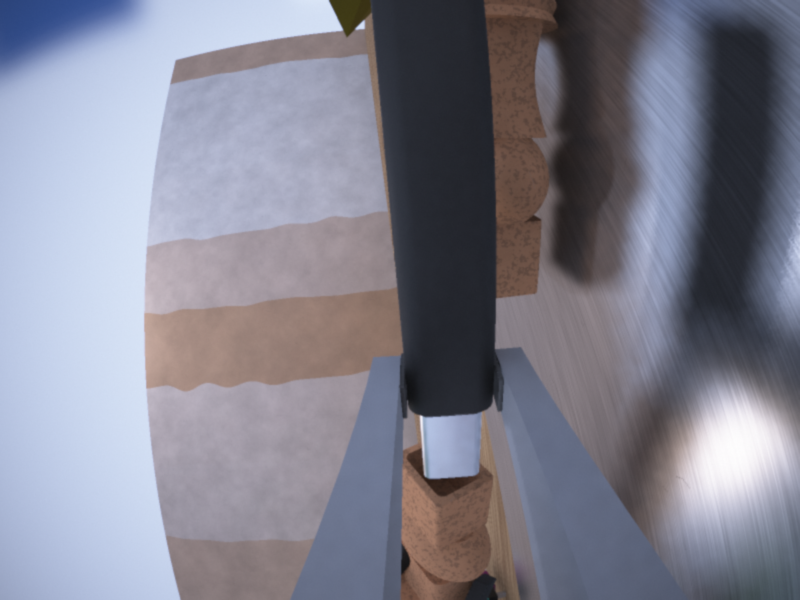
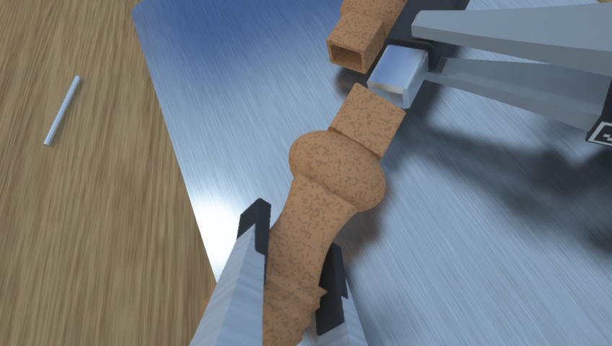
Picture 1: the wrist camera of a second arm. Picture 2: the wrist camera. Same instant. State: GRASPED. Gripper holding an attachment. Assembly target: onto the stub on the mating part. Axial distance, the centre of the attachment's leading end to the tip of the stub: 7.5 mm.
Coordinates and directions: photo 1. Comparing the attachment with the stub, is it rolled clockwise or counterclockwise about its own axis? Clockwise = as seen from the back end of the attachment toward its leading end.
Clockwise

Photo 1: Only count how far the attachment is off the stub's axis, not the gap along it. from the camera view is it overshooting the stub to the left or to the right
to the left

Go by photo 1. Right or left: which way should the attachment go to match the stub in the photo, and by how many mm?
Right, 2.2 mm

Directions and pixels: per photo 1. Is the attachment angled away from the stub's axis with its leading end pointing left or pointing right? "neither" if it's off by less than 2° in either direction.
neither

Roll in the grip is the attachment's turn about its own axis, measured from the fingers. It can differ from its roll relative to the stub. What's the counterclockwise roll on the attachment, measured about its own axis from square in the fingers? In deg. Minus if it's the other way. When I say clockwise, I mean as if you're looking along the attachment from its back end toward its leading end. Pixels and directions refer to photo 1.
+25

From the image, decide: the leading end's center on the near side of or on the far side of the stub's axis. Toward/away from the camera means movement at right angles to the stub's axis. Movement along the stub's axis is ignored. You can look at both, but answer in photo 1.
Far side

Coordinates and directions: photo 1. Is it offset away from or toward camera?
Away

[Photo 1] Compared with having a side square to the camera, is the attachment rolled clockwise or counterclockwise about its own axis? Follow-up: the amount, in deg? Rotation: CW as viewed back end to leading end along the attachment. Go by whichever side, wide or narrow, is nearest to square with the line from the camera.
34° clockwise
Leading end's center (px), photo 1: (442,466)
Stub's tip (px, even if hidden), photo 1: (449,455)
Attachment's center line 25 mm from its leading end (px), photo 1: (442,512)
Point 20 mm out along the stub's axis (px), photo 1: (450,496)
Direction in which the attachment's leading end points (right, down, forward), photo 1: [-0.06, -0.90, -0.42]
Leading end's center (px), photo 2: (373,106)
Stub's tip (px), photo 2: (386,97)
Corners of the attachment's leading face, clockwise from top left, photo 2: (356,81), (407,112), (389,128), (344,101)
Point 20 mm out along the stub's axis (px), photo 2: (368,131)
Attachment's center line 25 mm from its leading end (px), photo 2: (349,149)
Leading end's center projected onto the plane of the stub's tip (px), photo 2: (380,93)
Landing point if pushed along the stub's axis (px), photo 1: (442,449)
